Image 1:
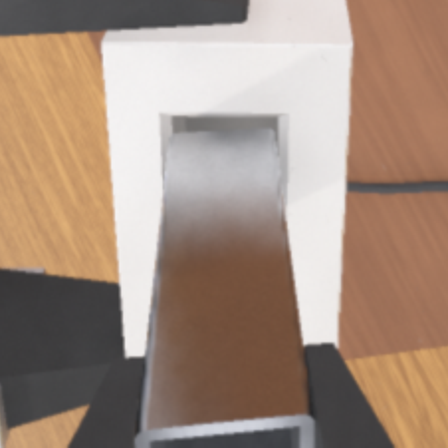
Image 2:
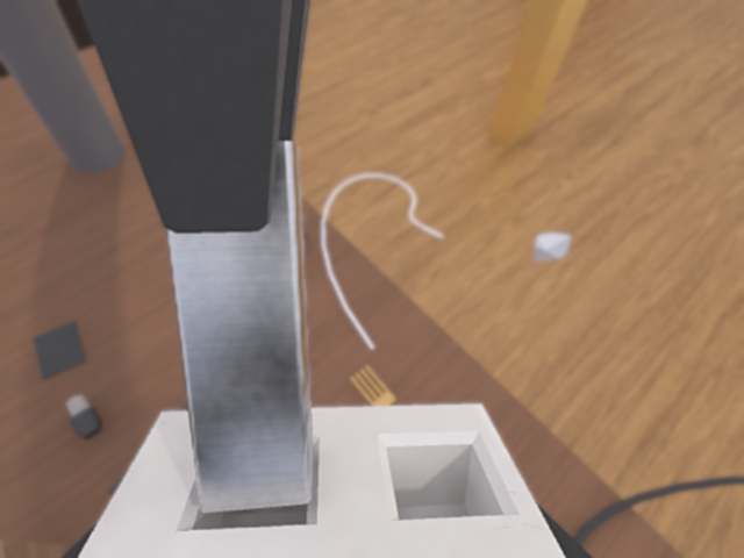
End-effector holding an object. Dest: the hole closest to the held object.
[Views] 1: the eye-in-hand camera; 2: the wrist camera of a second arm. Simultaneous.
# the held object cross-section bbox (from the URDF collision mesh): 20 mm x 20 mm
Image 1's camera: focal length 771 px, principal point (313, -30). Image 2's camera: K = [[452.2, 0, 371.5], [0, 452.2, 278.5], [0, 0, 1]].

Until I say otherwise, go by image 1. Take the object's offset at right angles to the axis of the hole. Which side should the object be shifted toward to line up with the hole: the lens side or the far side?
the lens side

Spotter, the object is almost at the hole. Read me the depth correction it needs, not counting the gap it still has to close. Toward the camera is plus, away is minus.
+1.0 mm
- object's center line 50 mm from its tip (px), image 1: (226, 394)
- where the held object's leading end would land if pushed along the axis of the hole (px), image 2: (262, 477)
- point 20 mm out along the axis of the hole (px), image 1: (215, 238)
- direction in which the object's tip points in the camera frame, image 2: [0.01, 0.97, 0.24]

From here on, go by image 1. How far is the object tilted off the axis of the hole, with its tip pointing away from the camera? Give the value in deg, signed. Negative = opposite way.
3

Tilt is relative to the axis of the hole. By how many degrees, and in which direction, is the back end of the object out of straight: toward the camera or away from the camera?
3°, toward the camera
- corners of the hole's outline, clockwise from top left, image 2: (217, 444), (310, 441), (306, 516), (190, 521)
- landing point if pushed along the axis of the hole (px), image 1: (224, 172)
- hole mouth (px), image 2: (257, 477)
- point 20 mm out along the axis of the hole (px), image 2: (252, 391)

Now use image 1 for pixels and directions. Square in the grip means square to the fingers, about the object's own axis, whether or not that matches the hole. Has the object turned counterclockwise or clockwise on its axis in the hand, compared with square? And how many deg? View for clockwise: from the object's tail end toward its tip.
counterclockwise, 1°
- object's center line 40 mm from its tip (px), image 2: (246, 278)
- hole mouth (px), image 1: (225, 167)

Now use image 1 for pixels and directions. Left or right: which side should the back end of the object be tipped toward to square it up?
Left
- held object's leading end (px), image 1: (223, 176)
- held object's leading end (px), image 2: (262, 472)
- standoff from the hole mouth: 1.4 mm
